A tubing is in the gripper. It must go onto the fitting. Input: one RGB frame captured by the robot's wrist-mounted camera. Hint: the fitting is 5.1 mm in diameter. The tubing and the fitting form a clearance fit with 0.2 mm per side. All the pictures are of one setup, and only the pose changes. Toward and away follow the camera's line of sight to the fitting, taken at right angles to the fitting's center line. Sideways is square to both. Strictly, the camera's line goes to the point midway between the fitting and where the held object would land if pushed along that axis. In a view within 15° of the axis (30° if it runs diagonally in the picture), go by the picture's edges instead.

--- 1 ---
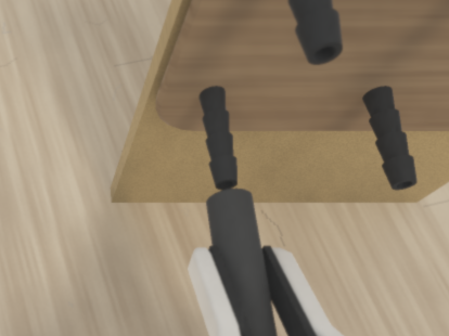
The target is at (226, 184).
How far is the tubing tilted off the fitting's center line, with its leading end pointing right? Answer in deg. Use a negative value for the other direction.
0.0
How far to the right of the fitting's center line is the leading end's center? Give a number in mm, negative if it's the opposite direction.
0.0
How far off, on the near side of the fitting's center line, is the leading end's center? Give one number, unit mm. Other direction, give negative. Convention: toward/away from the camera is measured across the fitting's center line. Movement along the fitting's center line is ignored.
0.0
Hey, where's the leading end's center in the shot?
(228, 198)

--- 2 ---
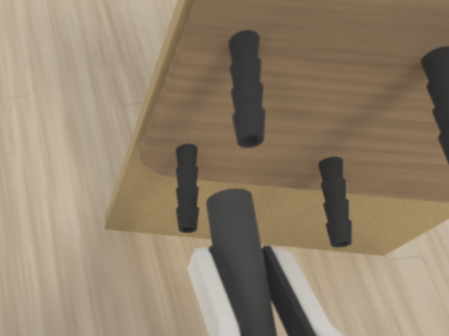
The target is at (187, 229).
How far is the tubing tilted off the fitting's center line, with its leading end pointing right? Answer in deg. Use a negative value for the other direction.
-5.5
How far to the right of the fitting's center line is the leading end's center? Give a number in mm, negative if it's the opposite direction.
+8.0
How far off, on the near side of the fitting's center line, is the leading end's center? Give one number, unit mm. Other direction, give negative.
+17.2
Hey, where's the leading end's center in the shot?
(228, 198)

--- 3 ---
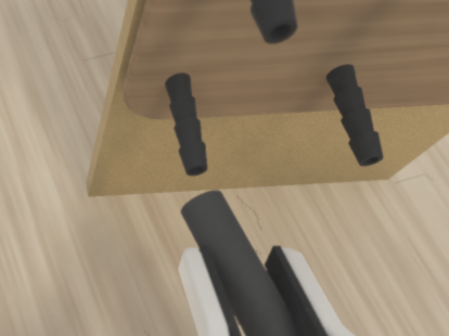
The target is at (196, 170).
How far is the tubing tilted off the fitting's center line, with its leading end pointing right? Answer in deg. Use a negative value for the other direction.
-14.9
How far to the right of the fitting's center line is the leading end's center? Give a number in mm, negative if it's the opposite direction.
-0.5
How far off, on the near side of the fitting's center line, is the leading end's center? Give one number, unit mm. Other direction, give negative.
-1.0
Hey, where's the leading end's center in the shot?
(200, 201)

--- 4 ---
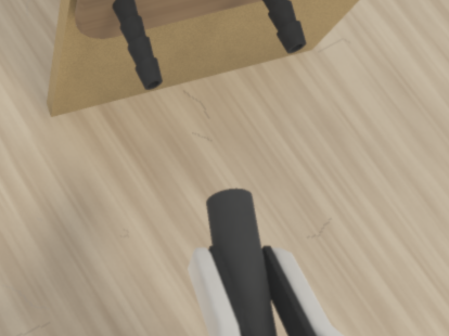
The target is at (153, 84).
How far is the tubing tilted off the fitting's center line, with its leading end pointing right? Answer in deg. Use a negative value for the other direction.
+10.3
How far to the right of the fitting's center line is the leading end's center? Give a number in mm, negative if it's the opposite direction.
+5.7
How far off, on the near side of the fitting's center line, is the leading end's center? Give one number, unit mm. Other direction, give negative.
+7.8
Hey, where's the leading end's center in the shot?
(228, 198)

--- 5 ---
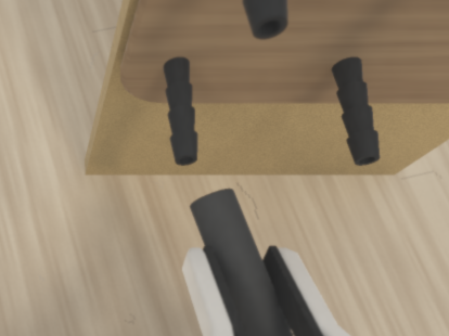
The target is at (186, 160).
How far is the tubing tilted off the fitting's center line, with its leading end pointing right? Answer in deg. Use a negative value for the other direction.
-14.0
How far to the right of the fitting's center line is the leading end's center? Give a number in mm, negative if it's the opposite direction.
+3.6
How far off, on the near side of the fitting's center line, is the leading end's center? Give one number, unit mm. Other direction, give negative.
-2.3
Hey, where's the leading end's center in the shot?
(210, 197)
